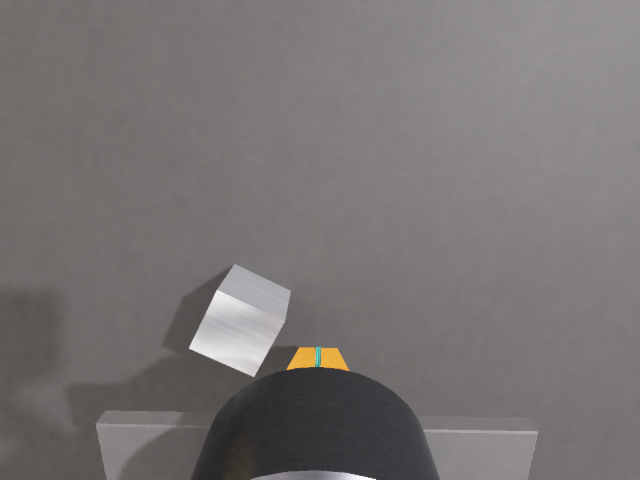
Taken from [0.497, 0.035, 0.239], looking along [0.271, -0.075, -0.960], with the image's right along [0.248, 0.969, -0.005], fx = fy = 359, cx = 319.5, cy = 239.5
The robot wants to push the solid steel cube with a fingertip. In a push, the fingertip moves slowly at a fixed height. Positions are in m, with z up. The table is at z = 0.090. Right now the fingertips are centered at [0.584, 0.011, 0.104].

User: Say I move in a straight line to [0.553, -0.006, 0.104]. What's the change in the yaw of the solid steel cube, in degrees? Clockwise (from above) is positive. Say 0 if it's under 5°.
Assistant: -42
